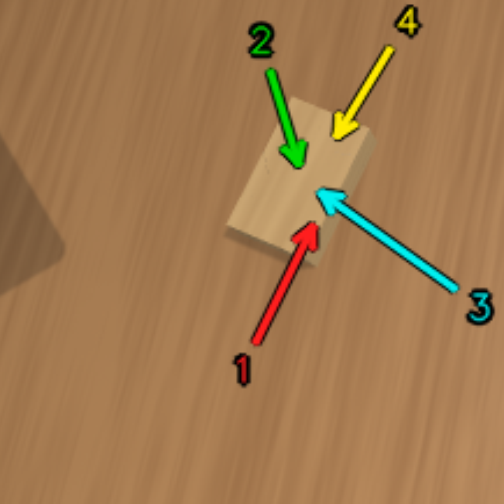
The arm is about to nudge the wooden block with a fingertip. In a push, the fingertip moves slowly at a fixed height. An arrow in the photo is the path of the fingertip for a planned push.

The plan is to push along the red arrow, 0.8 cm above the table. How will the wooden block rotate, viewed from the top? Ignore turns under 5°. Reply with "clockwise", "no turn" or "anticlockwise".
anticlockwise
